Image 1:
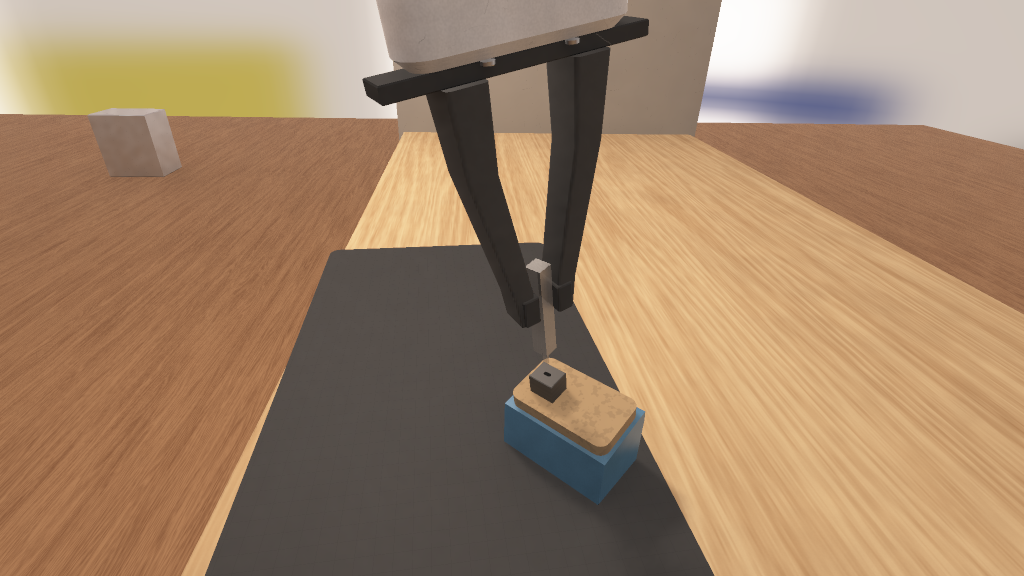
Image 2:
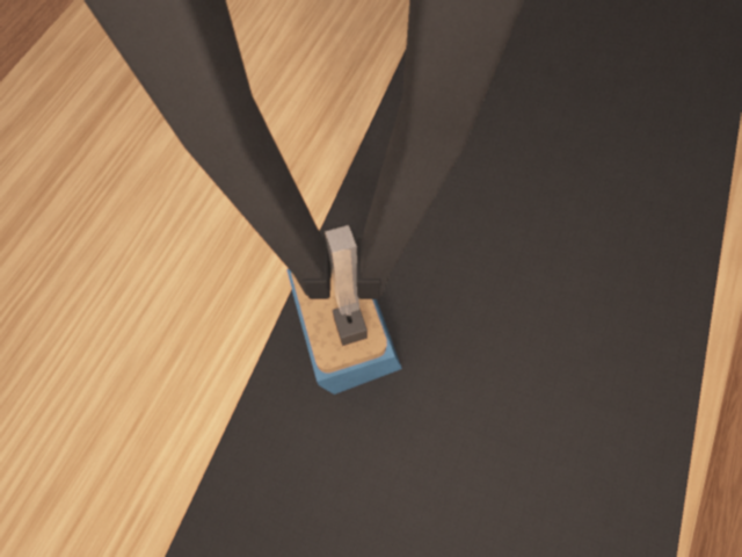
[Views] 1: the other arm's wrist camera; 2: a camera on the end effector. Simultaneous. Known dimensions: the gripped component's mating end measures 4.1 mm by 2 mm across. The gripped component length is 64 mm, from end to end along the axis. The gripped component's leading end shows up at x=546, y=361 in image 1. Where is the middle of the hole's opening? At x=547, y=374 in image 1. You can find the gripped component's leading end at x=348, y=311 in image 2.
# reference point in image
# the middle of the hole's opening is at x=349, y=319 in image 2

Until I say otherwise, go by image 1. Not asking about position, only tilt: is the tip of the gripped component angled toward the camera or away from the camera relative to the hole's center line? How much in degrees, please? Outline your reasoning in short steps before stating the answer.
If it were straight, the gripped component would be seen about 44° from end-on
It's seen about 44° from end-on
Its back end leans 44 - 44 = 0°
Answer: 0 deg
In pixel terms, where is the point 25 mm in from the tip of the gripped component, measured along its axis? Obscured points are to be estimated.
x=543, y=327
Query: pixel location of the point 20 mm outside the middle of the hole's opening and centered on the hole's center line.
x=545, y=348
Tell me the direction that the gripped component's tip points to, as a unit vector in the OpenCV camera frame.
[0.10, 0.79, 0.61]
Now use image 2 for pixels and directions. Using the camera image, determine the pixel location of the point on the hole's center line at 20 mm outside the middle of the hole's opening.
x=347, y=302
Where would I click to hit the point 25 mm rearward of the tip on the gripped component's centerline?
x=345, y=288
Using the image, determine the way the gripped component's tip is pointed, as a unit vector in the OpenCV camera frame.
[0.00, 0.45, 0.89]
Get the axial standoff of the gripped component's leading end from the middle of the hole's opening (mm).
10.0
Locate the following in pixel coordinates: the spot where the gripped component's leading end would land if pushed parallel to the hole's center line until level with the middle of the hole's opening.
x=349, y=319
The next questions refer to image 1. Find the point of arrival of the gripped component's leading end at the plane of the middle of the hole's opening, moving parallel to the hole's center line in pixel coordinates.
x=547, y=373
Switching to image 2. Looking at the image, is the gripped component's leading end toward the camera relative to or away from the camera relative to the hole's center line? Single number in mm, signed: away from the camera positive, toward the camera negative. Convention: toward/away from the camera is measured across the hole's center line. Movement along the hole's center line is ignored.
-0.2
